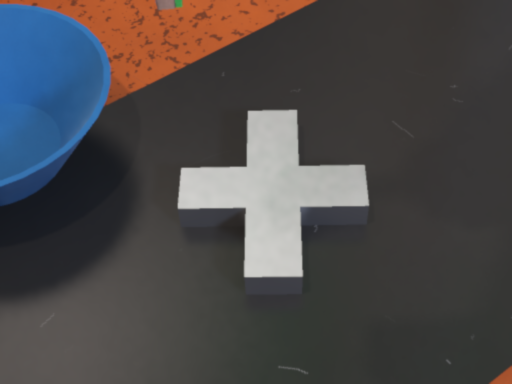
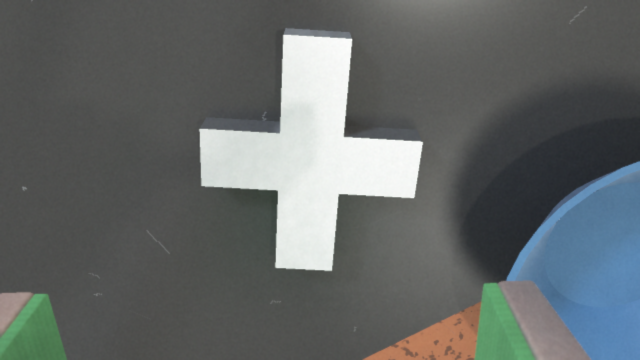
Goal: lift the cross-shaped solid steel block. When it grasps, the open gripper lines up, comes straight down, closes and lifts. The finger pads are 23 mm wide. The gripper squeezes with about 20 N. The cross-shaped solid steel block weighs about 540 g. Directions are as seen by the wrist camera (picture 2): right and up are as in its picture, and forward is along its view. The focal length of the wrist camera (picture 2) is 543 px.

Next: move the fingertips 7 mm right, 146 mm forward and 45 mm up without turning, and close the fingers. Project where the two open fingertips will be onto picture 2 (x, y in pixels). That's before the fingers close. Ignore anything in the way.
(236, 142) and (394, 138)

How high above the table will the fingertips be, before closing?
7 mm

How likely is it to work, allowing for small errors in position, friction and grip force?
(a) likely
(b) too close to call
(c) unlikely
c

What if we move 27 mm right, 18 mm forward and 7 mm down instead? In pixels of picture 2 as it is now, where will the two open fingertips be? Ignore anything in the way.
(238, 356) and (583, 349)
